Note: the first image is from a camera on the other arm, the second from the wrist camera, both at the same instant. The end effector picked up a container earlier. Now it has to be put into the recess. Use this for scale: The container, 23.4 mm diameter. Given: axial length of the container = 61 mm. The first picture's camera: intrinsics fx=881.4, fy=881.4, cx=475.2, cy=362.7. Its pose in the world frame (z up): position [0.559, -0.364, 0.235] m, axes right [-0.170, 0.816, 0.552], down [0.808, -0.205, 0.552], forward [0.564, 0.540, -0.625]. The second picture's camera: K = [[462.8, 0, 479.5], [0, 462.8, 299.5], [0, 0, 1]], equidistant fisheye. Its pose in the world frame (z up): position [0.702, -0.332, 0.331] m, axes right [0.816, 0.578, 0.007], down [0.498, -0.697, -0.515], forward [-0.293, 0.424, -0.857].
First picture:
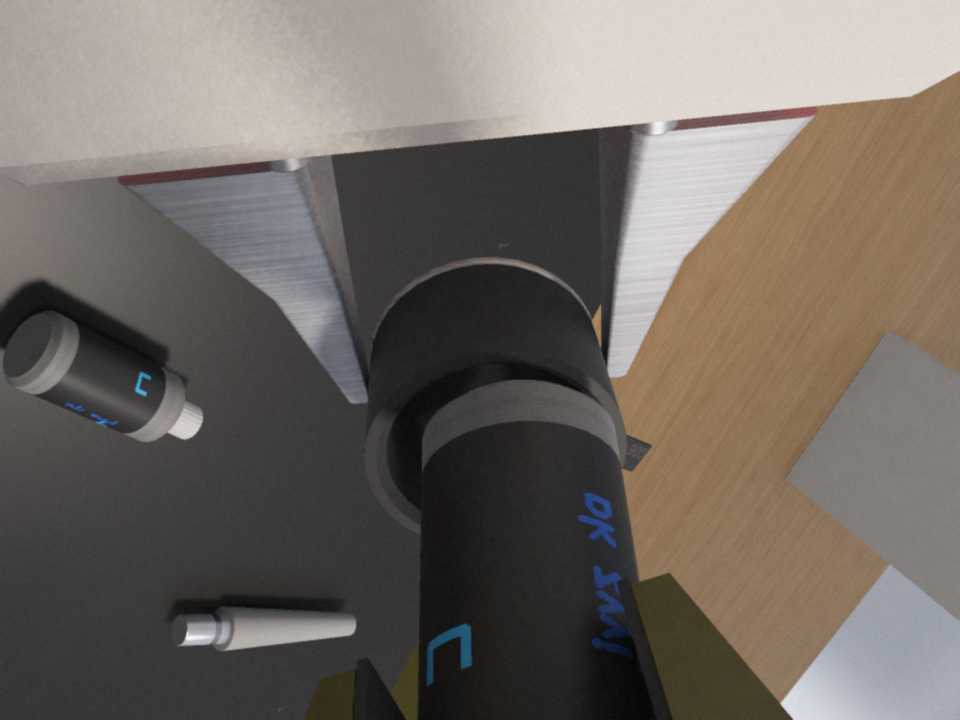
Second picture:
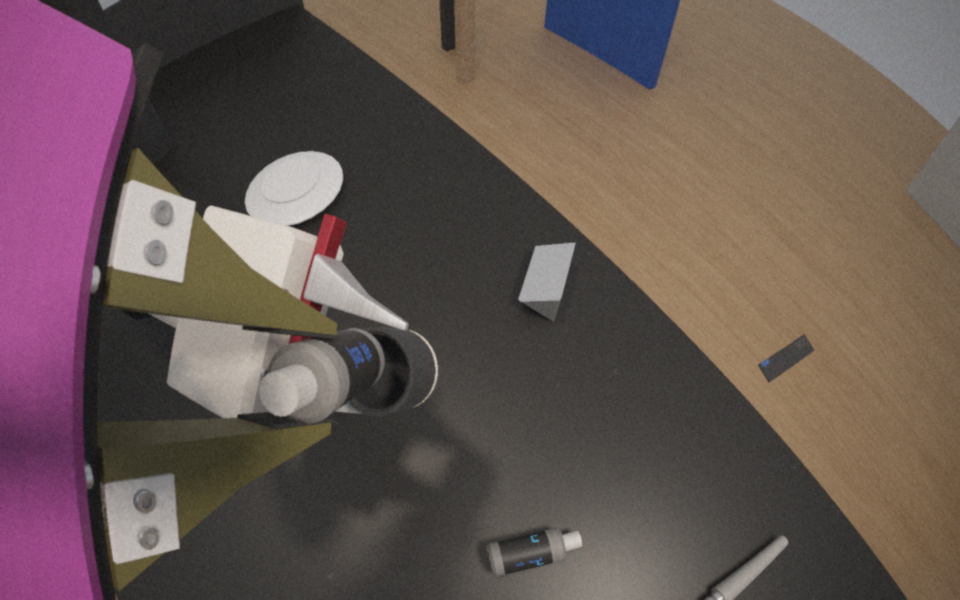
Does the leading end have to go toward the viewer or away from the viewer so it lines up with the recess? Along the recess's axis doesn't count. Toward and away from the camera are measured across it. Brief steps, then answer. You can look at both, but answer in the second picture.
The second picture: leading end at [356, 358], recess at [373, 371]
The first picture: leading end at [517, 429], recess at [496, 458]
Let g be the gap along the axis, d the offset away from the second picture's camera, and s the offset downward in the second picture
s ≈ -5.3 mm
In the second picture it looks 5.8 mm out along the axis: 0.5 g + 0.86 d + 0.03 s = 5.8
In the first picture it looks -3.2 mm out along the axis: 0.67 g - 0.69 d + 0.27 s = -3.2
Solving: g = 2.8 mm, d = 5.3 mm
So: Toward

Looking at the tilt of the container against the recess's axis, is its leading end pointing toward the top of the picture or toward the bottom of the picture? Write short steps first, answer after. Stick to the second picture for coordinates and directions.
Leading end at [356, 358]
50 mm back along its center line: [297, 385]
If it were straight, that would be at [265, 362]
The difference has a component of 25.1 px toward the bottom of the picture
At about 3.57 px/mm, that's 25.1 / 3.57 = 7.0 mm
Its tail end leans asin(7.0 / 50) = 8° that way, so its leading end points toward the top of the picture
So: Up

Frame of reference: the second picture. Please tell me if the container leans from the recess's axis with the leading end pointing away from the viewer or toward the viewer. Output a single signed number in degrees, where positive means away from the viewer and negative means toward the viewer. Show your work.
If it were straight, the container would be seen about 32° from end-on
It's seen about 21° from end-on
Its tail end leans 32 - 21 = 11° toward the viewer, so its leading end points away from the viewer
So: 11
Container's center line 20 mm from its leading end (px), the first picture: [528, 579]
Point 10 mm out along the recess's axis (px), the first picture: [503, 514]
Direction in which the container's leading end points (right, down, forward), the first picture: [-0.03, -0.76, 0.65]
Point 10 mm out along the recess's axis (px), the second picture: [359, 373]
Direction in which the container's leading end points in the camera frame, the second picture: [0.07, -0.03, 1.00]
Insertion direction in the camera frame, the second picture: [0.29, 0.09, 0.95]
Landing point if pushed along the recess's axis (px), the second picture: [360, 358]
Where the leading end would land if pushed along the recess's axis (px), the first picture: [515, 415]

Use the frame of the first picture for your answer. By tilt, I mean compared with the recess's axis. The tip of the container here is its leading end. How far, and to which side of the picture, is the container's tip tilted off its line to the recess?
4° to the right

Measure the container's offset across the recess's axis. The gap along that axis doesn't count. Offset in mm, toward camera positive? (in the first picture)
6.8 mm

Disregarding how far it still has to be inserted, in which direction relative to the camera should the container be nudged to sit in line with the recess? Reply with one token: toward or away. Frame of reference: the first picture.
away
